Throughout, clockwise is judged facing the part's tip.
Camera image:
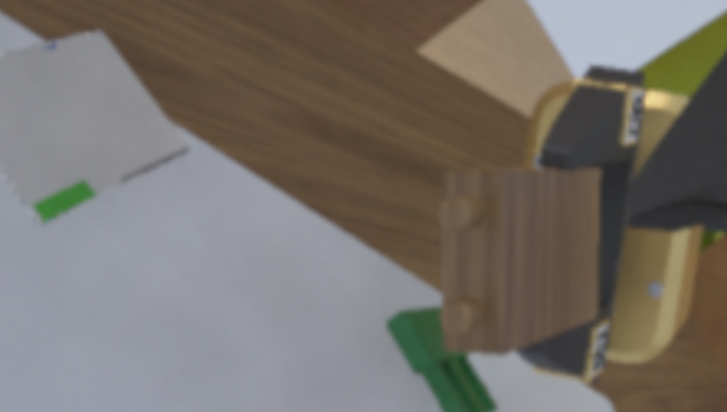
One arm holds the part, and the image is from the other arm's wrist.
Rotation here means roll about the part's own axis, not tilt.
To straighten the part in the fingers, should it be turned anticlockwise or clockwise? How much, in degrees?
clockwise, 8°
